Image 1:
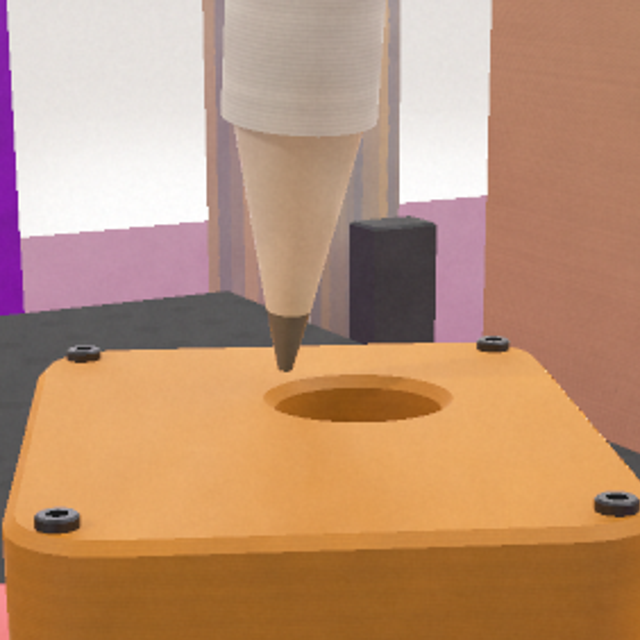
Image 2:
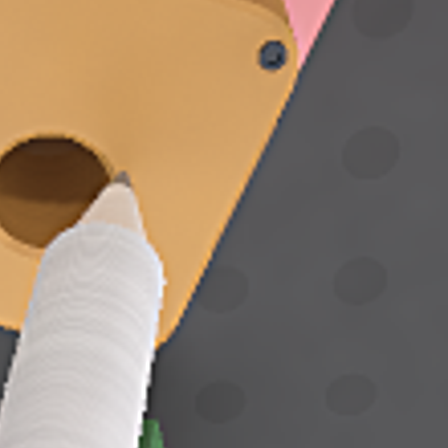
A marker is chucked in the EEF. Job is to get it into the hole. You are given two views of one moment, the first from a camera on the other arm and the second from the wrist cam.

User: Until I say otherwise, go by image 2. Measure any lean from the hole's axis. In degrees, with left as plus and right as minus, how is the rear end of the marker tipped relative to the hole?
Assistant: +8.2°
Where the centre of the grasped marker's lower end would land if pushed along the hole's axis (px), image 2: (123, 172)
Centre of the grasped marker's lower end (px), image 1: (285, 369)
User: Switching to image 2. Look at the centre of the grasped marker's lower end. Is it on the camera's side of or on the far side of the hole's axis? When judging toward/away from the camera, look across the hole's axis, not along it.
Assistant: Camera's side
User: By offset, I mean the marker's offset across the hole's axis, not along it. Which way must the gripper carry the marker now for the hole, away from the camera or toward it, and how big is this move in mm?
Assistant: Away from the camera, 3.5 mm.
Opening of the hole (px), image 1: (358, 397)
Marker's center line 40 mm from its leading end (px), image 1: (303, 29)
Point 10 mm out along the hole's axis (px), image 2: (49, 229)
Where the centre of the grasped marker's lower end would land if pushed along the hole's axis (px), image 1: (285, 379)
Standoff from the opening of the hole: 1.3 mm
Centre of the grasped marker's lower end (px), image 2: (123, 176)
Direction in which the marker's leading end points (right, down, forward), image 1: [-0.05, 0.89, 0.45]
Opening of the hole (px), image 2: (49, 197)
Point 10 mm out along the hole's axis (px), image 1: (358, 312)
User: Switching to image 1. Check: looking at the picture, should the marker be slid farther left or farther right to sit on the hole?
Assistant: Farther right
